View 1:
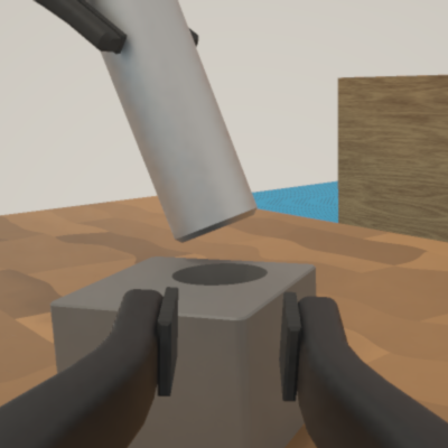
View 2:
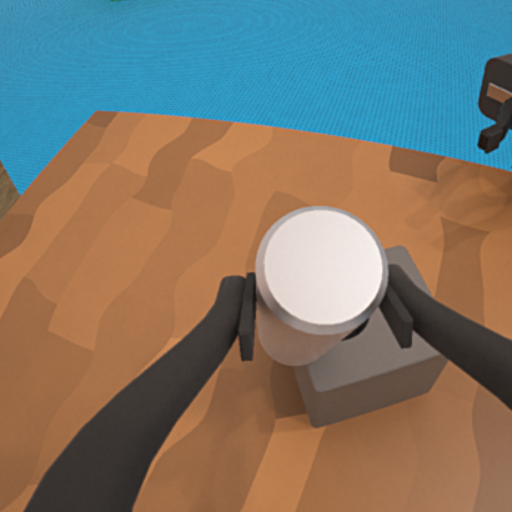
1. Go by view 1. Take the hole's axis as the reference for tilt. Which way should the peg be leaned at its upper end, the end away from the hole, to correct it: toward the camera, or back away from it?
Toward the camera

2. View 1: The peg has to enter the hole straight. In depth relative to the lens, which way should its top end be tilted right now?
Toward the lens

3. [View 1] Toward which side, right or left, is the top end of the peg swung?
left

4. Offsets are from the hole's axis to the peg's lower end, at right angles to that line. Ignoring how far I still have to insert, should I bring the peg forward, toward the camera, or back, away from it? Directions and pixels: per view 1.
I should bring it forward.

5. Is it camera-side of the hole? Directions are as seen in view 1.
No.

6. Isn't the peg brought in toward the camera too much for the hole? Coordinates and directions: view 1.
No
